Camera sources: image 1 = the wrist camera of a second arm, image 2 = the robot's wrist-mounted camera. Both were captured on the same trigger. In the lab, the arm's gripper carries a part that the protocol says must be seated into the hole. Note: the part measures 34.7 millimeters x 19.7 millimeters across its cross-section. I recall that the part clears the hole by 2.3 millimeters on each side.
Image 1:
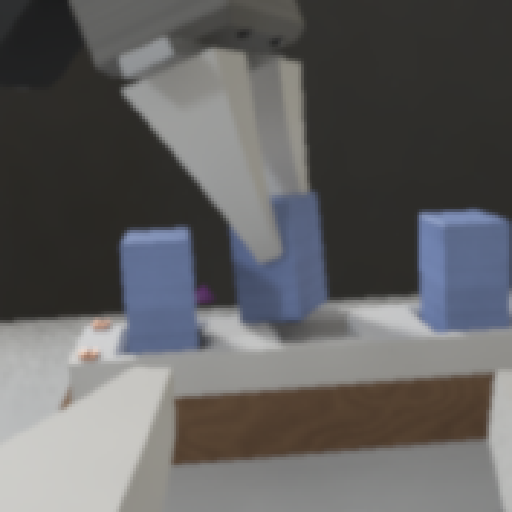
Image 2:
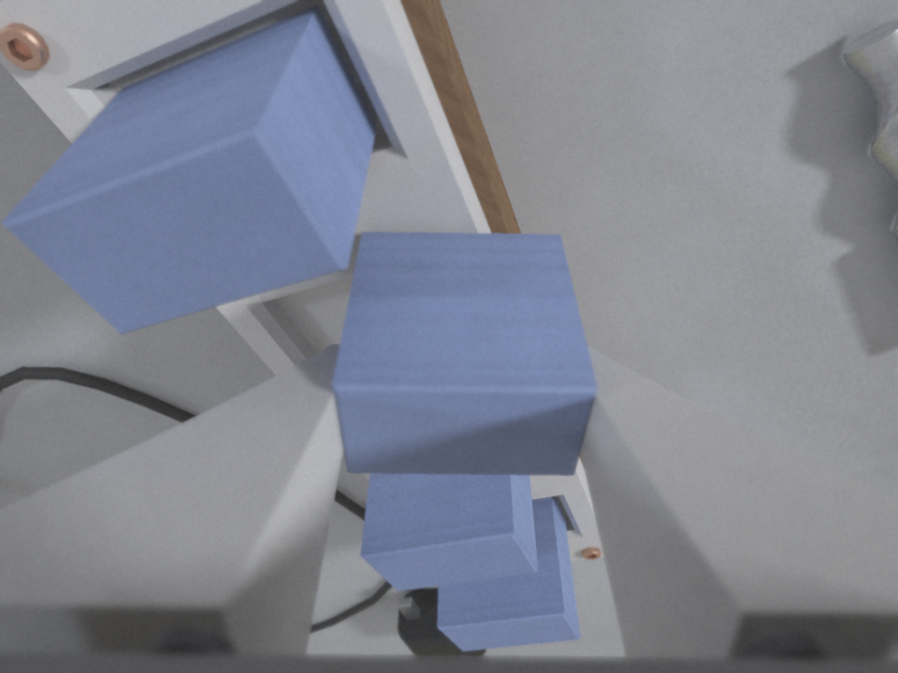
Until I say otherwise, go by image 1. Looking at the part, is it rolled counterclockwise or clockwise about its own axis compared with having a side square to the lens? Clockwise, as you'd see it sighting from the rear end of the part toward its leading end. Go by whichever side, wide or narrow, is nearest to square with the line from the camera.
Clockwise
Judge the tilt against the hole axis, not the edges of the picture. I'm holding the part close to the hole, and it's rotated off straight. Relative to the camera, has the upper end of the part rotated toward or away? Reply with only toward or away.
away
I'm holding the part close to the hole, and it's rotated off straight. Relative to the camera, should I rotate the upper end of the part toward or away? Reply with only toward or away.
toward
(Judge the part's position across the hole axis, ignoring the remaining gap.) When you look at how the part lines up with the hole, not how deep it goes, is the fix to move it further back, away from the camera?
No
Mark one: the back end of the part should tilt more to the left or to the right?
right
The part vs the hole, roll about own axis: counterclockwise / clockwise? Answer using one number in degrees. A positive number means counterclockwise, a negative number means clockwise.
-21
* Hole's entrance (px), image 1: (316, 326)
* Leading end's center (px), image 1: (285, 313)
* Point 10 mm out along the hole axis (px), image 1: (315, 294)
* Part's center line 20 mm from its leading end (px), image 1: (279, 252)
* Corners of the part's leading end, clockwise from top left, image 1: (243, 324), (273, 306), (325, 303), (299, 321)
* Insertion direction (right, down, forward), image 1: [0.05, 0.98, 0.21]
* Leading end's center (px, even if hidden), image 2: (459, 276)
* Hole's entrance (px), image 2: (373, 326)
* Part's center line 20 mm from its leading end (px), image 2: (461, 350)
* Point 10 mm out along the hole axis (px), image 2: (368, 363)
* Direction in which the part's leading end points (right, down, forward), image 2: [0.00, -0.67, 0.74]
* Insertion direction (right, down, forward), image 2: [0.02, -0.71, 0.70]
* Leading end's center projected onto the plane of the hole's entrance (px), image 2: (459, 272)
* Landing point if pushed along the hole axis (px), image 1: (285, 316)
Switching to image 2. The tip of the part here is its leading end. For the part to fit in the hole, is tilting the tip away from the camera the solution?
No
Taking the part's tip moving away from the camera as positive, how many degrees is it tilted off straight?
3°
